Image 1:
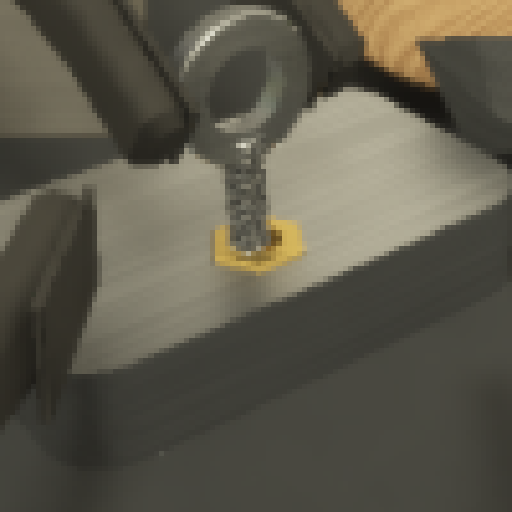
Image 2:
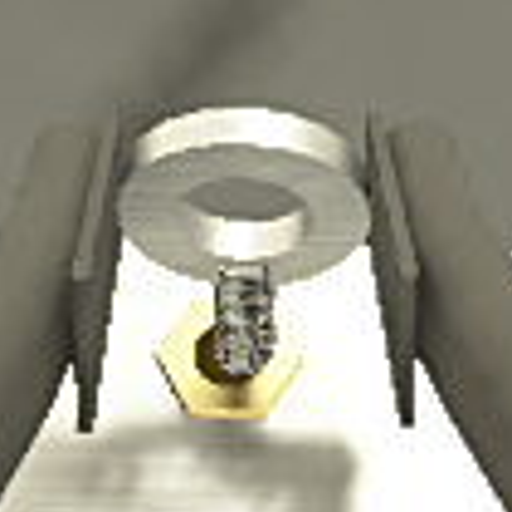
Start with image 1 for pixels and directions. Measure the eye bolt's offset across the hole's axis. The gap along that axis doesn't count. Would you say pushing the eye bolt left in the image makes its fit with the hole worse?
Yes
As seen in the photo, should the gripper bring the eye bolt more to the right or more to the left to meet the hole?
It should bring it more to the right.
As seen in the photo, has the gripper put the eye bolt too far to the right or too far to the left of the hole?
It has put it too far to the left.
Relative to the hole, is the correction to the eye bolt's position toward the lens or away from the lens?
Away from the lens
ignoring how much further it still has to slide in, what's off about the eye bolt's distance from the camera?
it's too close
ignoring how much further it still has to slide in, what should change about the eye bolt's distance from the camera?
make it farther
